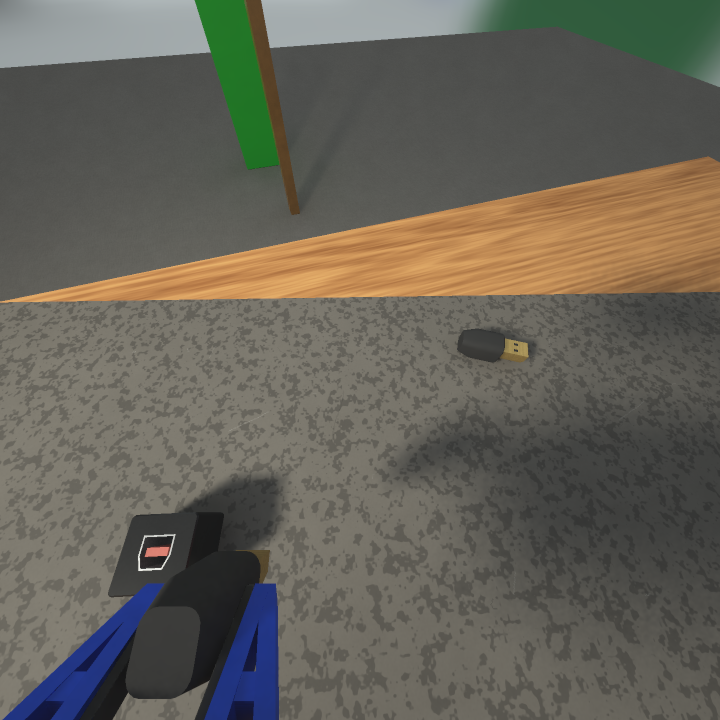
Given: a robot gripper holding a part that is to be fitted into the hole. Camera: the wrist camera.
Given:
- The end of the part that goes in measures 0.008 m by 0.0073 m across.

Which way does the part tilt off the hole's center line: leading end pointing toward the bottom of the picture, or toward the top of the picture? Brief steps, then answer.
Leading end at [251, 567]
30 mm back along its center line: [166, 648]
If it were straight, that would be at [179, 606]
The difference has a component of 39.0 px toward the bottom of the picture
At about 9.66 px/mm, that's 39.0 / 9.66 = 4.0 mm
Its tail end leans asin(4.0 / 30) = 8° that way, so its leading end points toward the top of the picture
=> up
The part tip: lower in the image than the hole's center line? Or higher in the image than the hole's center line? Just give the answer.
lower
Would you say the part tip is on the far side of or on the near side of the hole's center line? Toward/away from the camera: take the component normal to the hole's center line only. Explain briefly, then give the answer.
Leading end at [251, 567], hole at [155, 552]
Gap along the axis ≈ 17.7 mm
Pushed straight in, it lands at [271, 557]
Its miss has a component of 121.6 px to the near side
Scale that way ≈ 3.7 px/mm
Offset = 121.6 / 3.7 = 32.9 mm
=> near side
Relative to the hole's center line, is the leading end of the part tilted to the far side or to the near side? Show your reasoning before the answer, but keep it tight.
Leading end at [251, 567]
30 mm back along its center line: [166, 648]
If it were straight, that would be at [179, 606]
The difference has a component of 12.7 px to the far side
At about 8.2 px/mm, that's 12.7 / 8.2 = 1.5 mm
Its tail end leans asin(1.5 / 30) = 3° that way, so its leading end points to the near side
=> near side
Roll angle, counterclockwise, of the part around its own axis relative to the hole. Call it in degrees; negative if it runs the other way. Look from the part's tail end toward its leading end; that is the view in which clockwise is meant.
-2
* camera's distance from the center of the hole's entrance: 11.4 cm
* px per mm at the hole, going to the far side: 3.8
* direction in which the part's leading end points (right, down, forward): [0.00, 0.36, 0.93]
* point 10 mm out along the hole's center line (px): [130, 557]
